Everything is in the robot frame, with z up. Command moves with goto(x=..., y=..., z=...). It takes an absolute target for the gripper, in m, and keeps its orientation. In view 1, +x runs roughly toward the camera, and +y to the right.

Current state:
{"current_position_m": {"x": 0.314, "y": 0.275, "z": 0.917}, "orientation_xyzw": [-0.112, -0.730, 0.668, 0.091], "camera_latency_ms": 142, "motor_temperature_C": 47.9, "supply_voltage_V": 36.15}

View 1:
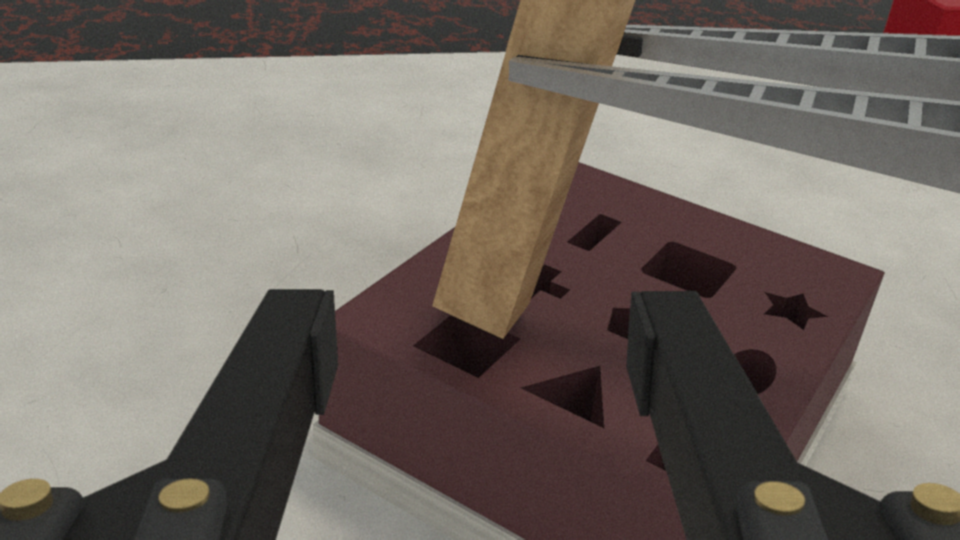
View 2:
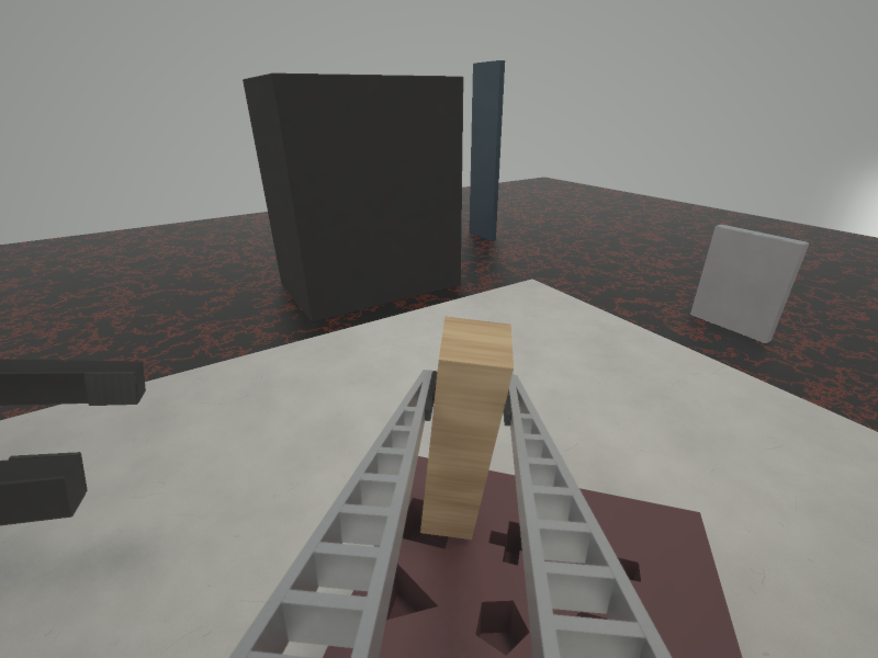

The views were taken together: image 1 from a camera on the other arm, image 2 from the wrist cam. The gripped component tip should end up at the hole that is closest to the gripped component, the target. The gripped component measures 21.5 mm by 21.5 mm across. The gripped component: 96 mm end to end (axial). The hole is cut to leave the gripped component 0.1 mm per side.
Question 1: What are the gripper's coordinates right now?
{"x": 0.314, "y": 0.275, "z": 0.917}
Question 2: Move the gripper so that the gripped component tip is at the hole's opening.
goto(x=0.323, y=0.272, z=0.910)
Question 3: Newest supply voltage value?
36.15 V
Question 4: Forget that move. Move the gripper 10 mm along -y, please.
goto(x=0.314, y=0.265, z=0.917)
